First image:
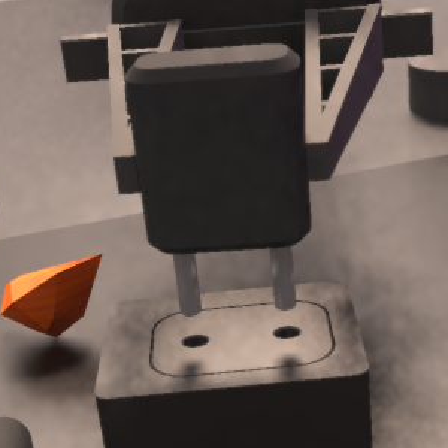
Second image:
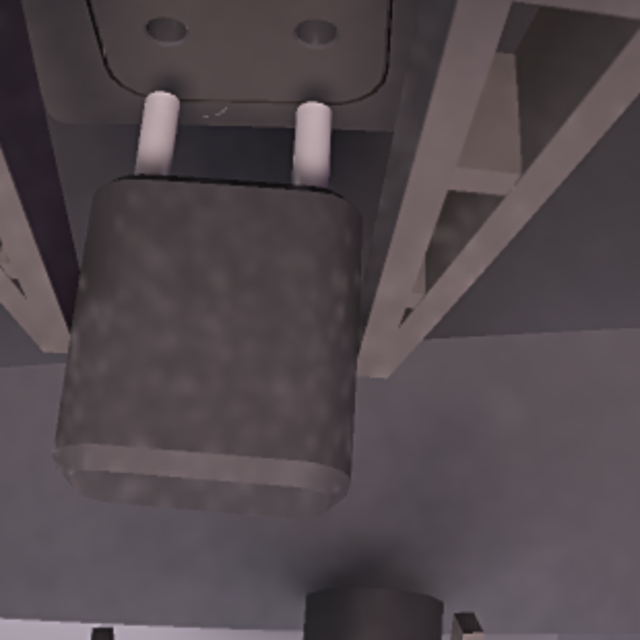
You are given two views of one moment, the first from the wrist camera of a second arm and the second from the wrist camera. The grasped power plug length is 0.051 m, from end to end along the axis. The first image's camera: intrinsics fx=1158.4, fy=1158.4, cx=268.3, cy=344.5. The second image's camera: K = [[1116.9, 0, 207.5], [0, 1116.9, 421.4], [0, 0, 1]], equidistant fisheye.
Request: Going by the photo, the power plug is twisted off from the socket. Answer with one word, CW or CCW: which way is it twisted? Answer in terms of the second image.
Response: CW

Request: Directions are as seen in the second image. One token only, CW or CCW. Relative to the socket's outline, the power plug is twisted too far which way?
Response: CW

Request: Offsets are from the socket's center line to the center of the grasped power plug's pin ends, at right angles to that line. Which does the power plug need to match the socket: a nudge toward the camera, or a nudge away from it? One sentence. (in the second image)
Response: It needs a nudge toward the camera.

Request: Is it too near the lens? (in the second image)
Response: No

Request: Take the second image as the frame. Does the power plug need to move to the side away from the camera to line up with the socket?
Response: No

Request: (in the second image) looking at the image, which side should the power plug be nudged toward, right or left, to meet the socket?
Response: left
